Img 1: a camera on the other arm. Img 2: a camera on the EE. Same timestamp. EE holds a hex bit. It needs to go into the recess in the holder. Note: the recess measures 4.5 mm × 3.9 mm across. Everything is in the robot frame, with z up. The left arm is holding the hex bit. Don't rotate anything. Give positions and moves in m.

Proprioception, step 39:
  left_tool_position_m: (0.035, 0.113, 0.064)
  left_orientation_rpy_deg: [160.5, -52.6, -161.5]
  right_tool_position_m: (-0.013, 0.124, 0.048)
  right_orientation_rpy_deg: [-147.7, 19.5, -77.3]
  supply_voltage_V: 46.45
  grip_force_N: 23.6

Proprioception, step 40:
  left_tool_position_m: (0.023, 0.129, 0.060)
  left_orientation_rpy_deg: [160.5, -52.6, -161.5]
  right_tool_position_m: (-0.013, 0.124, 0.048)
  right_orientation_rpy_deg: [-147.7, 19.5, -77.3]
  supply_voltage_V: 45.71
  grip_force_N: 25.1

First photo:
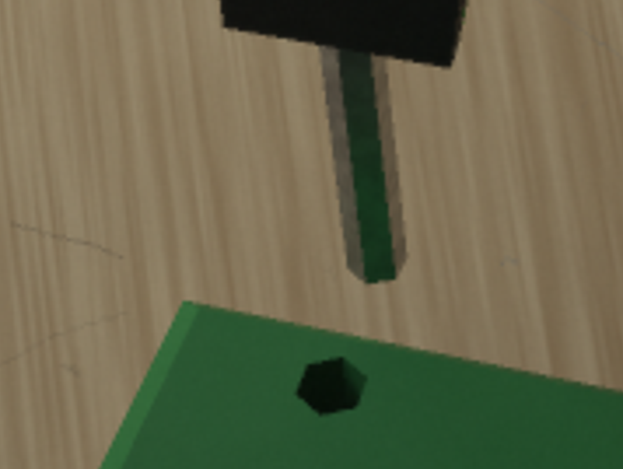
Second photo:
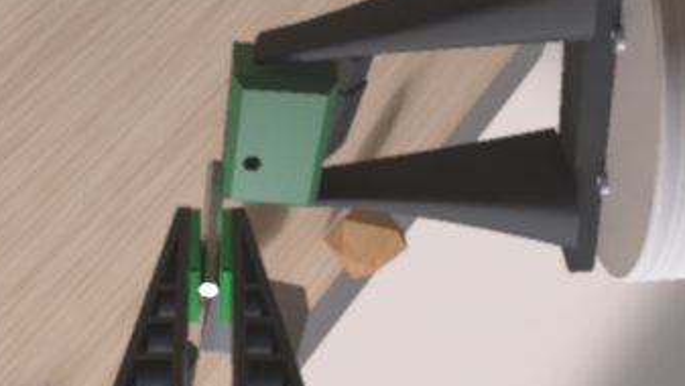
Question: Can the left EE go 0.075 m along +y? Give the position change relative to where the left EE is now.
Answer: (0.000, 0.075, 0.000)
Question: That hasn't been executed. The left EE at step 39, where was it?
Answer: (0.035, 0.113, 0.064)
